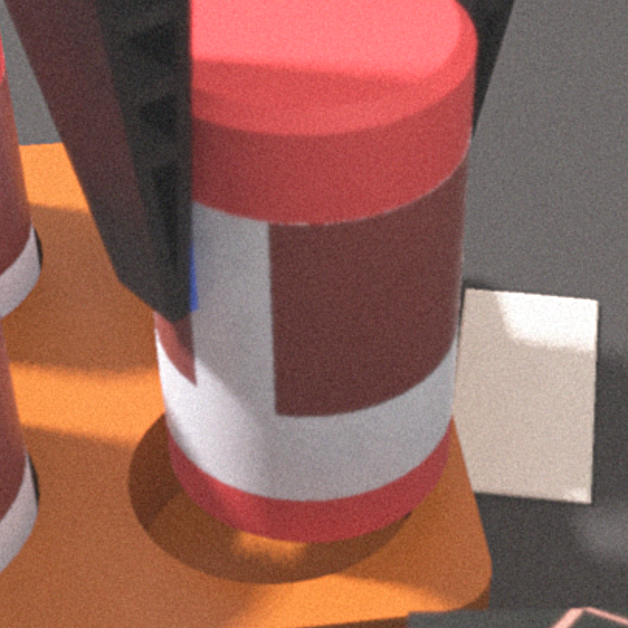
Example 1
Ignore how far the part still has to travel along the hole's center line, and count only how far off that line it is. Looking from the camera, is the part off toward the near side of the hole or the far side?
Far side
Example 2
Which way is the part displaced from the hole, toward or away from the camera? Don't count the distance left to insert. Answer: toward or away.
away
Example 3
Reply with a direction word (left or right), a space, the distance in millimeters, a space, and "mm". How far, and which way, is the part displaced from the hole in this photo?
right 5 mm
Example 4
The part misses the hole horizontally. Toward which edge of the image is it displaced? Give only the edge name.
right
